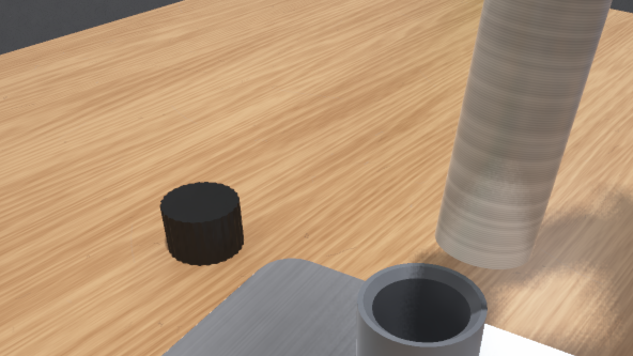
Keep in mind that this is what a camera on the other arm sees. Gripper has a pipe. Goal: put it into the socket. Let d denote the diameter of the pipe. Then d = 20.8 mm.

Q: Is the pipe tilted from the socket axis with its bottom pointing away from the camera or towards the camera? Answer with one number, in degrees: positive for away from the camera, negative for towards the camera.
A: -5
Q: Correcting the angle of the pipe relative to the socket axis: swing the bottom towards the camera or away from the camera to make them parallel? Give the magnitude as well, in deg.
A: Away, 5°
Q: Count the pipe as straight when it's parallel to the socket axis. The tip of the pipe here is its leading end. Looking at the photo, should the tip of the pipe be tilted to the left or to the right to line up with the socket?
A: To the right.
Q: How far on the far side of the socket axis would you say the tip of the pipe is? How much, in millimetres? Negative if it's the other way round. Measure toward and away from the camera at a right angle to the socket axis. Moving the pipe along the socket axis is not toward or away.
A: +7.8
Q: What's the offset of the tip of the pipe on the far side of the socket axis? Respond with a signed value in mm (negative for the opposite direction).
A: +7.8
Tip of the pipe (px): (483, 241)
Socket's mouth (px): (421, 301)
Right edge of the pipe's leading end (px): (532, 251)
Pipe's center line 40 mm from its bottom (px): (533, 49)
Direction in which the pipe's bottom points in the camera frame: [-0.11, 0.81, 0.57]
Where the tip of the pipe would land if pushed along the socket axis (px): (475, 286)
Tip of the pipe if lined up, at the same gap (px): (426, 256)
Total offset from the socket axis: 13.7 mm
